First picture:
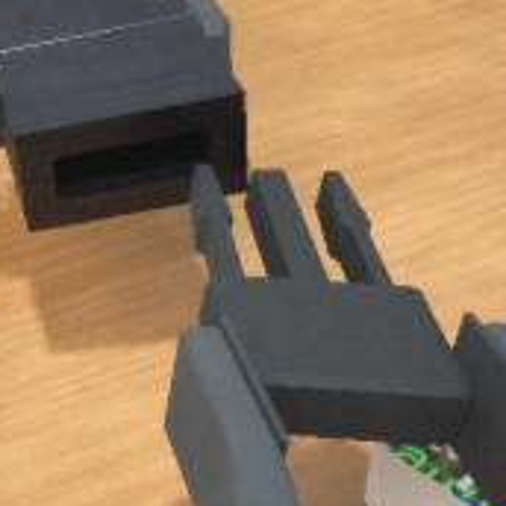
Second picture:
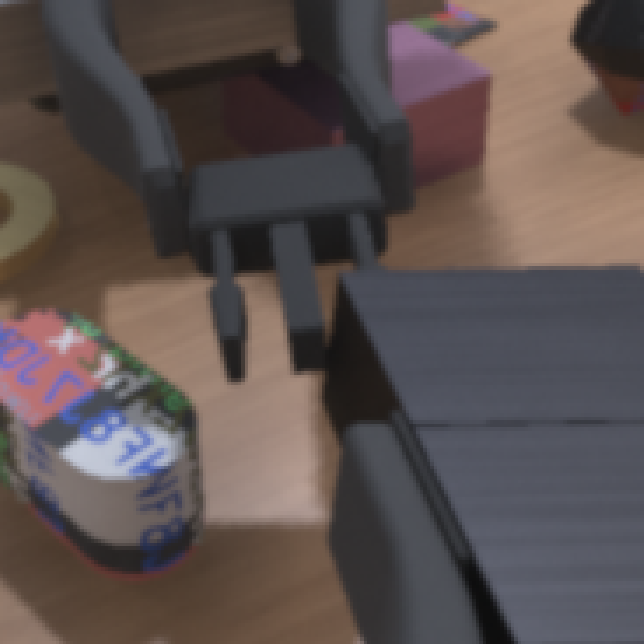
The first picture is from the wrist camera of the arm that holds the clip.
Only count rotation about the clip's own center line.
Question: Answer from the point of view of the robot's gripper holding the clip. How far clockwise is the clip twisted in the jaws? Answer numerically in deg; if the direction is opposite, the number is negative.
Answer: -0.1
